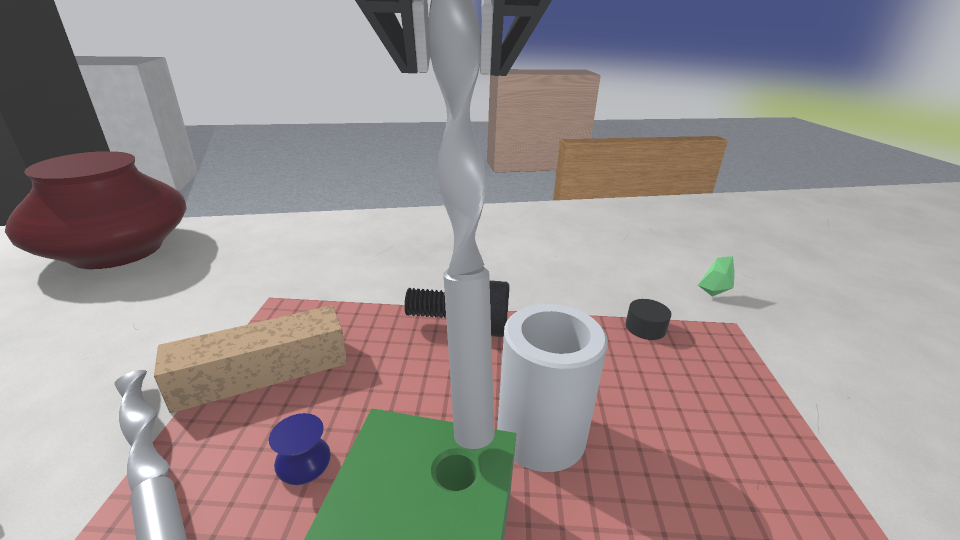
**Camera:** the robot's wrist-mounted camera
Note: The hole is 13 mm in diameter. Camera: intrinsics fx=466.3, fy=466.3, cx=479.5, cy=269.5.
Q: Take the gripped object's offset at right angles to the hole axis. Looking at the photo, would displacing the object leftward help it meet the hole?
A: Yes
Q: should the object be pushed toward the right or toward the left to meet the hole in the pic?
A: toward the left
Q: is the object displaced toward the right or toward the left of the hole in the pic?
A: toward the right
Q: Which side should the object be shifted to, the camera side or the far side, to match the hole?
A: The camera side, 6 mm.
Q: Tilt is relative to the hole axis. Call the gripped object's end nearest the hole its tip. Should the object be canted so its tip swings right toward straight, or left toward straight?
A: Left
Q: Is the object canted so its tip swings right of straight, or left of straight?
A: Right
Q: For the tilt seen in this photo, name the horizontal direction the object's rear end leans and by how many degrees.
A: Left, 3.7°
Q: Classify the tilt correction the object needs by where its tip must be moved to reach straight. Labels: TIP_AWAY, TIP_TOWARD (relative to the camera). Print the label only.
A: TIP_AWAY
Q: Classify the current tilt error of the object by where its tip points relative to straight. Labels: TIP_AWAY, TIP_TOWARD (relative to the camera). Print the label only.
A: TIP_TOWARD
